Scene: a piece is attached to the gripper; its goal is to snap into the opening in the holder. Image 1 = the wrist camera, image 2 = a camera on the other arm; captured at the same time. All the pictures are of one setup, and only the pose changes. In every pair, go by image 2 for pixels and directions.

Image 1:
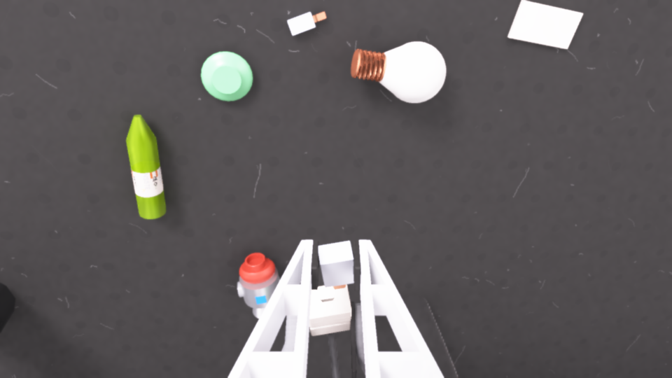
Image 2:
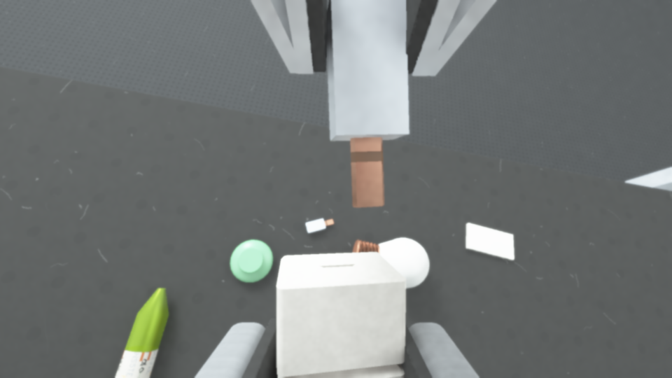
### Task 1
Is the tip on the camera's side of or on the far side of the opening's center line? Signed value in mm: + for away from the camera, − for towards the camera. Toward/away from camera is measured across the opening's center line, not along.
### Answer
+2
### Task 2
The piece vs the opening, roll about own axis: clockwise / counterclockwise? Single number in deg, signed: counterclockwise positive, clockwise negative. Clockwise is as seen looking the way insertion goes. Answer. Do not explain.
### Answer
0

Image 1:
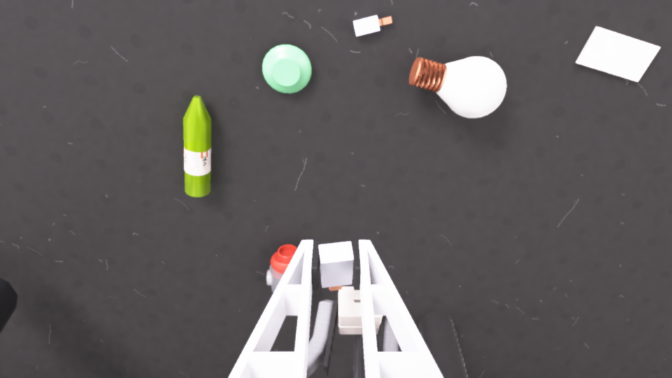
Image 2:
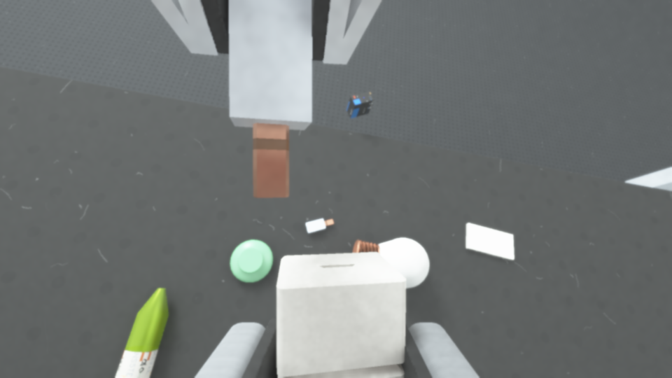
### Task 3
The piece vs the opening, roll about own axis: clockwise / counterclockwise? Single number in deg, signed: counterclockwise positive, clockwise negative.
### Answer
+7
